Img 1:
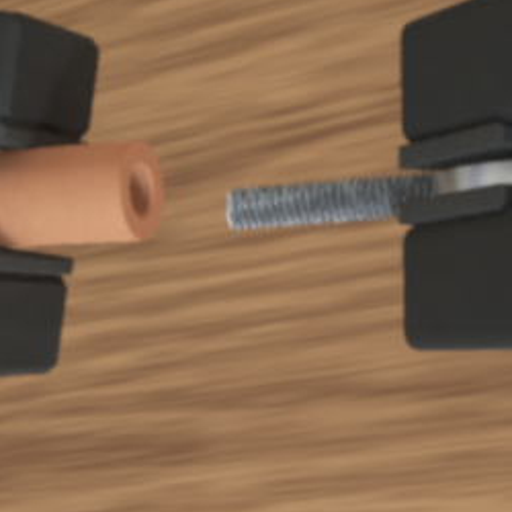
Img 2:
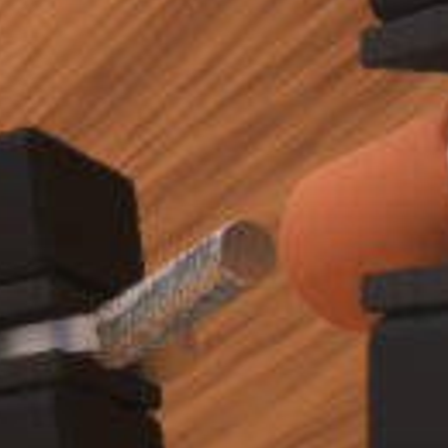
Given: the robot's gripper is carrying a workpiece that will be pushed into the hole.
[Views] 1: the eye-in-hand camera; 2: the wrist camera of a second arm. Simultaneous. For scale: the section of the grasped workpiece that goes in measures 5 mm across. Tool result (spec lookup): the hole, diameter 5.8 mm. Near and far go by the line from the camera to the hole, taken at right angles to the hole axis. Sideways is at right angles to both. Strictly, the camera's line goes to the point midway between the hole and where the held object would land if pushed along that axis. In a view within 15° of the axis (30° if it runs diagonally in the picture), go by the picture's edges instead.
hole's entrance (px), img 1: (142, 190)
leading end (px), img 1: (232, 208)
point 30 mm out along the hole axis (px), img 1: (397, 174)
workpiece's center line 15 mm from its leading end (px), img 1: (367, 198)
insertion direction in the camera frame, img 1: [-0.87, 0.00, 0.49]
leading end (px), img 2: (247, 250)
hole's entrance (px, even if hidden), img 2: (354, 247)
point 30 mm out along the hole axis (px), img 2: (134, 345)
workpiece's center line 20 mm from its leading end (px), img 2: (135, 322)
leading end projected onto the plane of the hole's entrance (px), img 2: (339, 207)
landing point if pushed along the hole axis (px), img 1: (138, 213)
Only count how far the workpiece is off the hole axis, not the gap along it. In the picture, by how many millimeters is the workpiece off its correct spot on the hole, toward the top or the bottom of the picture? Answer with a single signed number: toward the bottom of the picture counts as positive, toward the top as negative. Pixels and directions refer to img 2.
-2.9 mm
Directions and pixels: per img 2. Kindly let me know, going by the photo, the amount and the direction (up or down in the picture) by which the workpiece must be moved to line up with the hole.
Down, 2.9 mm
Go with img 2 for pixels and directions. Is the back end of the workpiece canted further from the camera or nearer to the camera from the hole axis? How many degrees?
4° further
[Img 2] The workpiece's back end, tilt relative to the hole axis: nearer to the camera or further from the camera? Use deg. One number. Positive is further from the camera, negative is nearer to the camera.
4
